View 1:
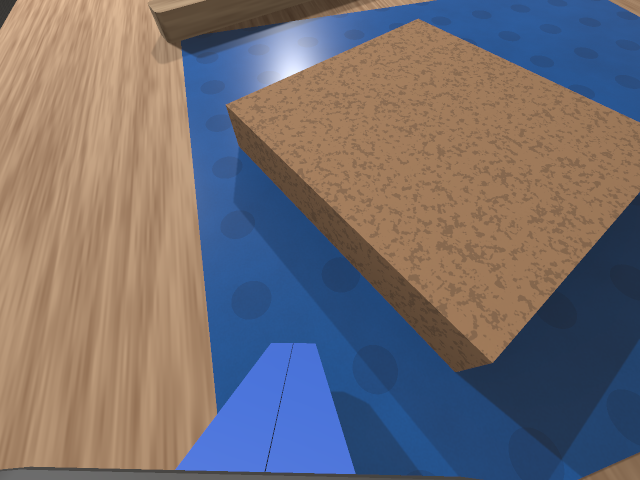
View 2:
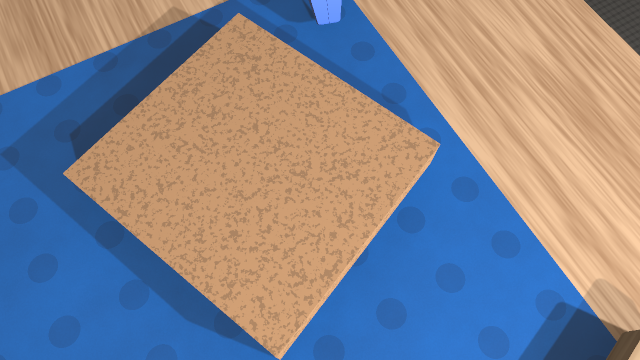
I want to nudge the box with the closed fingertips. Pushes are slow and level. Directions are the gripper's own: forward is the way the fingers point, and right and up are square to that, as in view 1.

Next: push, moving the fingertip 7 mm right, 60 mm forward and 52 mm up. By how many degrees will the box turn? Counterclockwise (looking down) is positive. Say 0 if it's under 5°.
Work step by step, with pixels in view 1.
The push goes from (293, 348) to (317, 176).
In view 1, it goes mostly up.
The center of mass is at (431, 144). Projected to the push's height, it's at (428, 150).
The push's line passes left of the center of mass.
Pushing up, left of the center of mass, turns it clockwise.
Answer: -13
